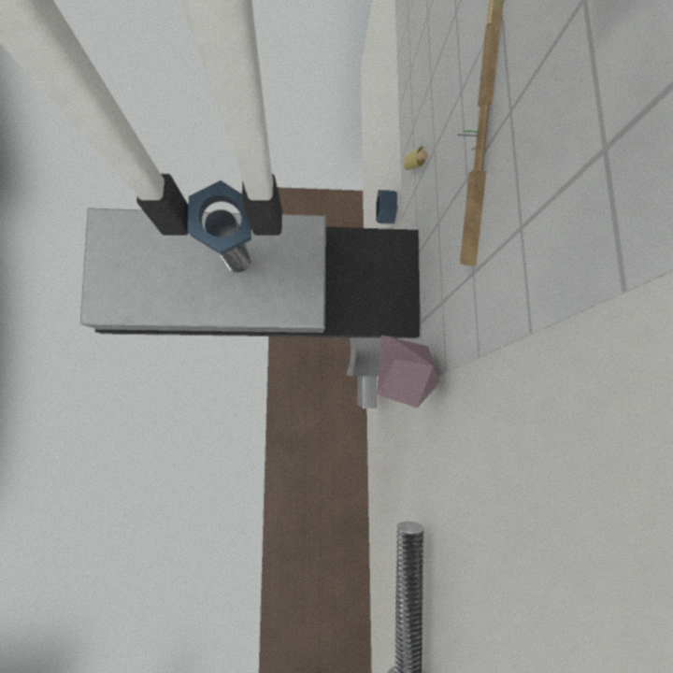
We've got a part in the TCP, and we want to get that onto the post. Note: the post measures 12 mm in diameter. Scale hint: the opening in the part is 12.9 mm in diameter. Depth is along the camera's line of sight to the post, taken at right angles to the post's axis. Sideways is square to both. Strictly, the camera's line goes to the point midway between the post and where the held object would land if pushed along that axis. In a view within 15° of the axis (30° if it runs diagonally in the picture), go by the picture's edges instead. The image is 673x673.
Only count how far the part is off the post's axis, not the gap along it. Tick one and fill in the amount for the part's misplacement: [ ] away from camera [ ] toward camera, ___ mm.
Toward camera, 1.0 mm

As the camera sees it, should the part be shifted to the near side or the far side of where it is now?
the far side

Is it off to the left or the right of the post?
right

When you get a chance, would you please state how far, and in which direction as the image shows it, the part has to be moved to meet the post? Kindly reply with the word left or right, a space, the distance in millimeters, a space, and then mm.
left 0.9 mm

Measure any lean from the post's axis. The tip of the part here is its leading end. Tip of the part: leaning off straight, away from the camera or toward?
Away
